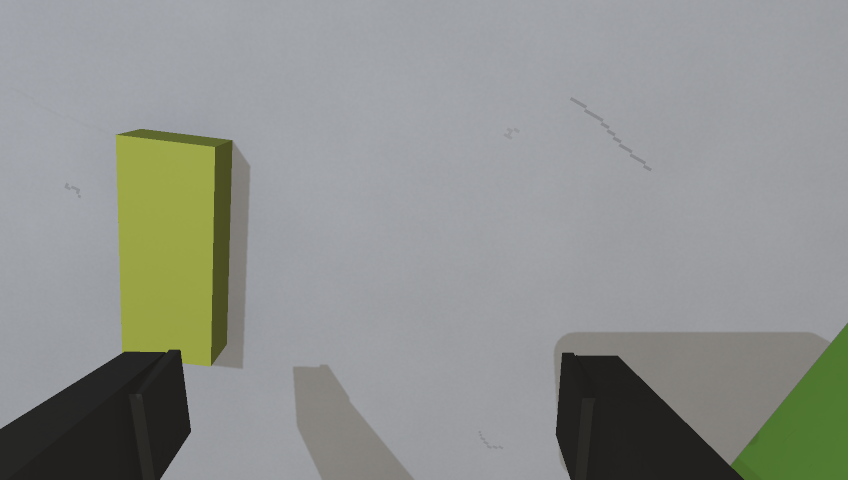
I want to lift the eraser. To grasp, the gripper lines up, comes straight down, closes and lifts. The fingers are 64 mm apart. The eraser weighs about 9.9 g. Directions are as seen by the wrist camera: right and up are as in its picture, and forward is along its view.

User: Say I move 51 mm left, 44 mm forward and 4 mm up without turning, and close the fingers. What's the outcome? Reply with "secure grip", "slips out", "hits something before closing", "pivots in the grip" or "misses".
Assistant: secure grip
